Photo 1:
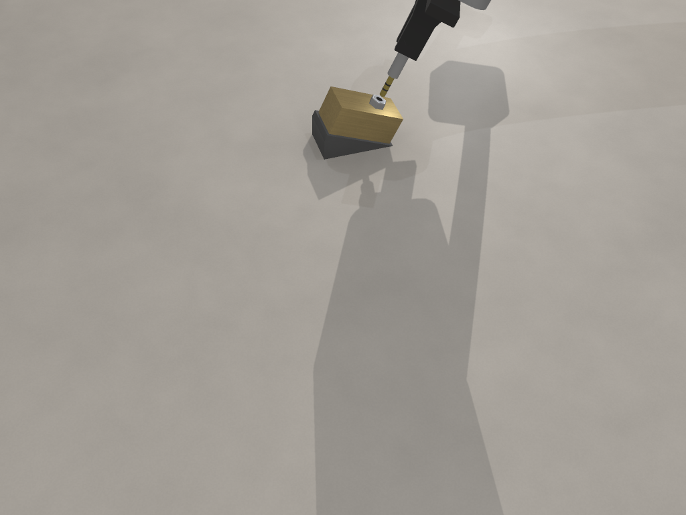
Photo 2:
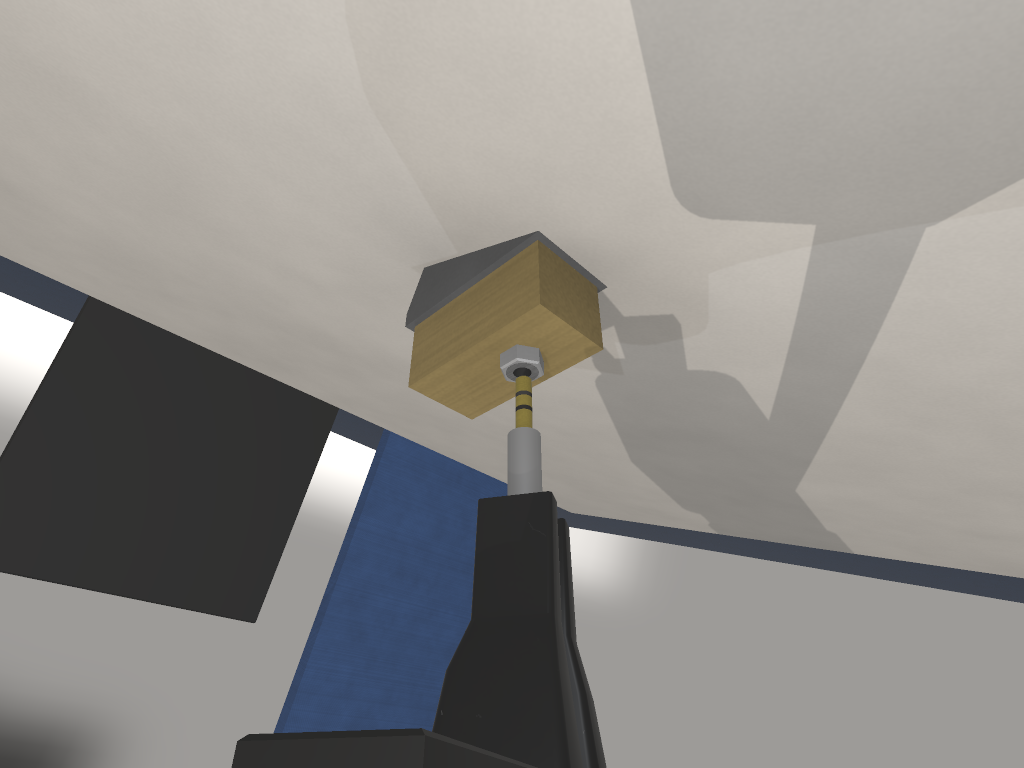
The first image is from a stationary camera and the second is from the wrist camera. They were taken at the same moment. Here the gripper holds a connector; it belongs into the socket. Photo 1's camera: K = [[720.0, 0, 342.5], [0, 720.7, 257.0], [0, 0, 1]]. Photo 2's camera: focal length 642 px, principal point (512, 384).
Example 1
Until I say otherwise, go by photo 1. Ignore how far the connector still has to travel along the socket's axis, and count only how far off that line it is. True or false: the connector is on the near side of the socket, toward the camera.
False

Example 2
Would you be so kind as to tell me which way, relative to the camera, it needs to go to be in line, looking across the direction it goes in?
Toward the camera
